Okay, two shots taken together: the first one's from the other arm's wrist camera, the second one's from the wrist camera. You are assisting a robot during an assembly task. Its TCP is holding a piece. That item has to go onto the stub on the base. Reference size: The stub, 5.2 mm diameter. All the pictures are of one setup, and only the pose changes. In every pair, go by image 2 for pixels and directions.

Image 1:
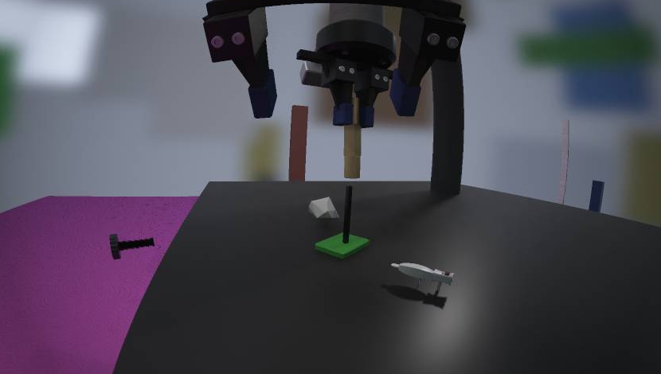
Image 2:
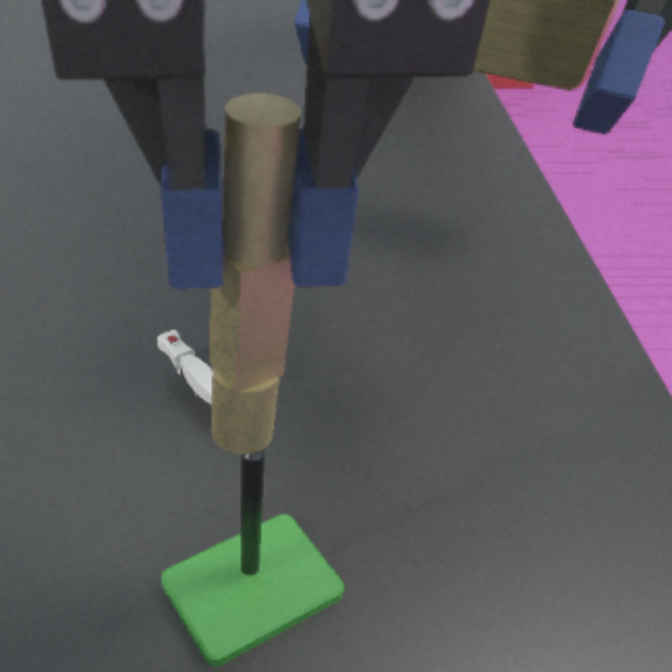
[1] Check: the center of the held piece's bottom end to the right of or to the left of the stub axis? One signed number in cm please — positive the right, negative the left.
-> -0.24

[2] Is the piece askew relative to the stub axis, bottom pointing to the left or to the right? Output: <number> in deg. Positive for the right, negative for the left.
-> -2

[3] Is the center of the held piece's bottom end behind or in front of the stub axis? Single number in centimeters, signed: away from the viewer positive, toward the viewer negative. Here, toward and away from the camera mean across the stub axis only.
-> -0.08
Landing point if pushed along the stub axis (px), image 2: (241, 451)
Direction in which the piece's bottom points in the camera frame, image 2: [-0.05, 0.63, 0.78]
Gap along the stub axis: 0.59 cm

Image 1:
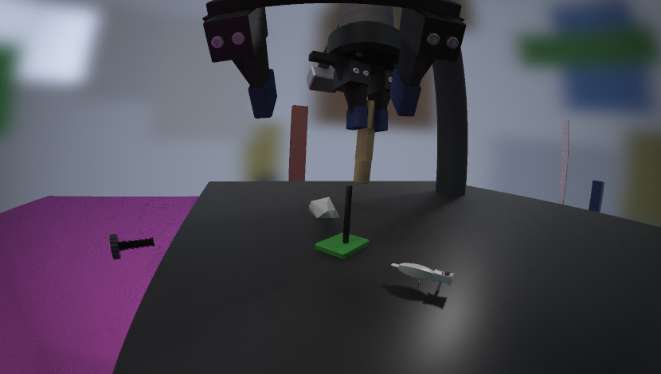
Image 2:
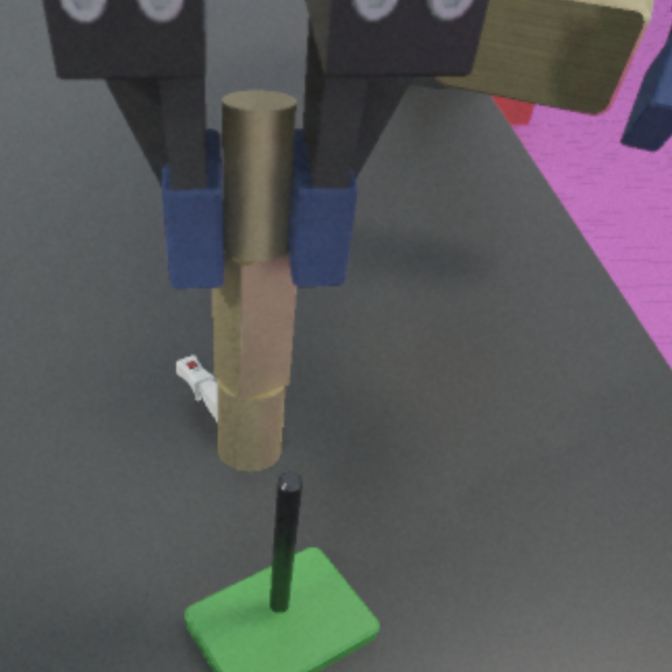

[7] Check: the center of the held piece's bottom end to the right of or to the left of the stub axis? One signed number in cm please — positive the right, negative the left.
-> -0.87

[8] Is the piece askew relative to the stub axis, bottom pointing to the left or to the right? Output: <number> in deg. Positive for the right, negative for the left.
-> 0

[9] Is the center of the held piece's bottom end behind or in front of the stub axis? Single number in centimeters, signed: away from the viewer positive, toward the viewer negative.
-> 0.39
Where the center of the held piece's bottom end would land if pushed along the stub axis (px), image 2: (249, 462)
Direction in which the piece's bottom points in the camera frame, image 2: [-0.02, 0.73, 0.68]
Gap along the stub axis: 0.33 cm

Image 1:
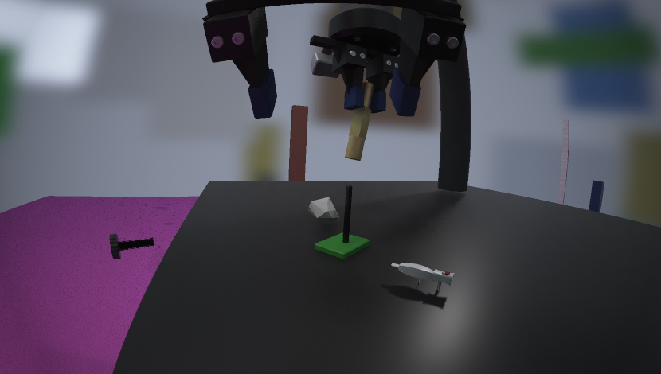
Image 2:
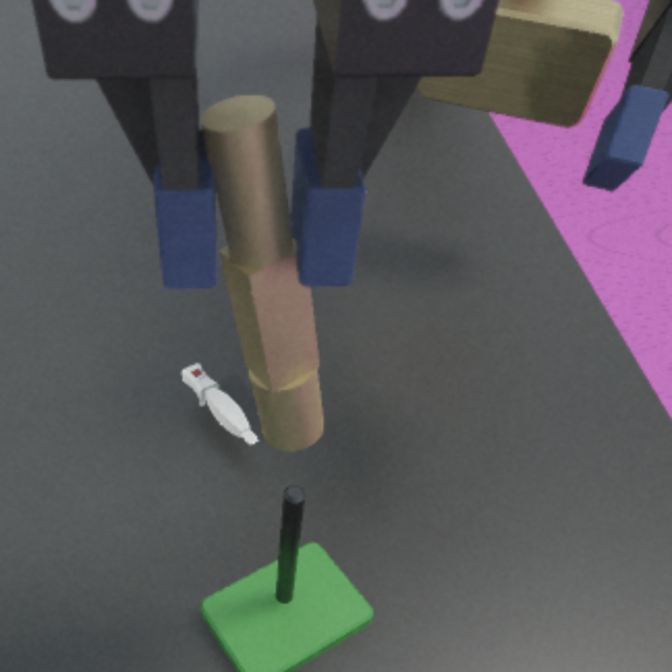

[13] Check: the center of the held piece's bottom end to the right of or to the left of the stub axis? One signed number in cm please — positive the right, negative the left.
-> -0.16

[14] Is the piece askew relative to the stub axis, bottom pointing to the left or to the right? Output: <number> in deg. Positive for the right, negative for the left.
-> 10

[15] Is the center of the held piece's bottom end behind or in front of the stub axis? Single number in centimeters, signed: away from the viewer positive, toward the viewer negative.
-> 0.01
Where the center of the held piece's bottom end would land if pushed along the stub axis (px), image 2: (287, 490)
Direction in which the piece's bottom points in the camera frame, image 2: [0.18, 0.61, 0.77]
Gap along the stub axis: 2.10 cm

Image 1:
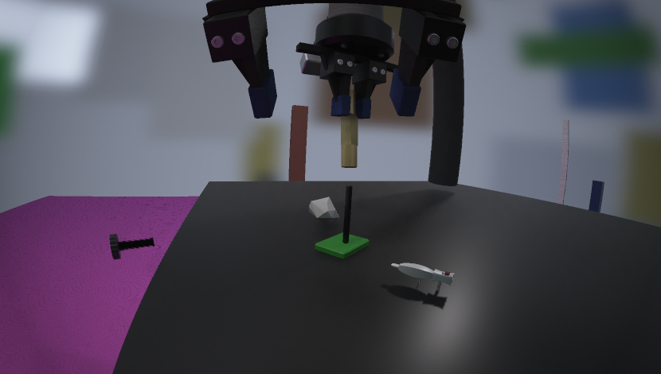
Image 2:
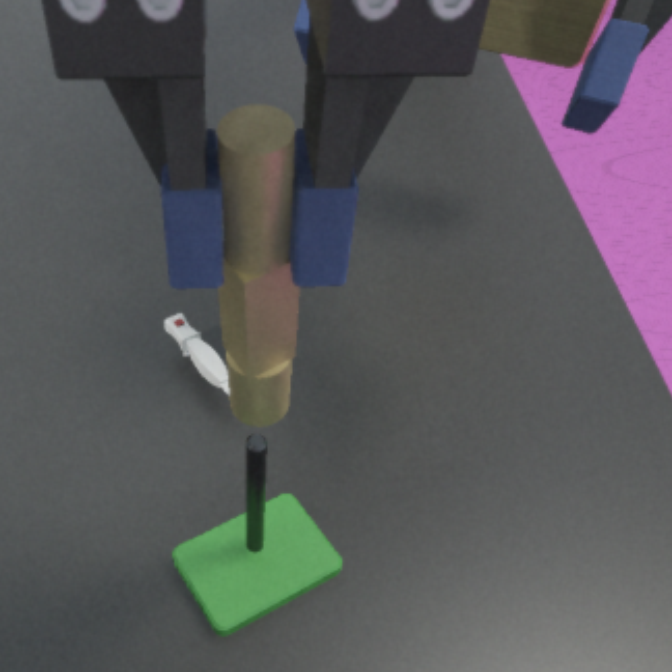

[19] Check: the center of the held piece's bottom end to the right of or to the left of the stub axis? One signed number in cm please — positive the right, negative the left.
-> 0.06

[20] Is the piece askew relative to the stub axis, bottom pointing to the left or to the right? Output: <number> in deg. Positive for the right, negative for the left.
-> 1

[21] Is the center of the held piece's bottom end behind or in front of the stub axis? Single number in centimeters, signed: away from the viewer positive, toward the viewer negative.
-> -0.10
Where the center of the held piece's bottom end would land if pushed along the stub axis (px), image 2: (258, 443)
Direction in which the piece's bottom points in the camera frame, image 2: [0.03, 0.46, 0.89]
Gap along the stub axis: 1.42 cm
